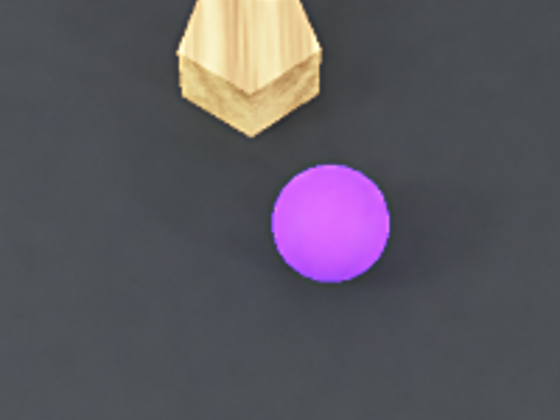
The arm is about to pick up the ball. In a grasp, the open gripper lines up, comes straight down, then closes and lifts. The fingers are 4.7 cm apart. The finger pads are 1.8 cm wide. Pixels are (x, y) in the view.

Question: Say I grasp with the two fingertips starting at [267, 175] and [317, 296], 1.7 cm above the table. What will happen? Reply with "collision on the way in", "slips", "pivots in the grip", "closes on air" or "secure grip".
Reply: secure grip
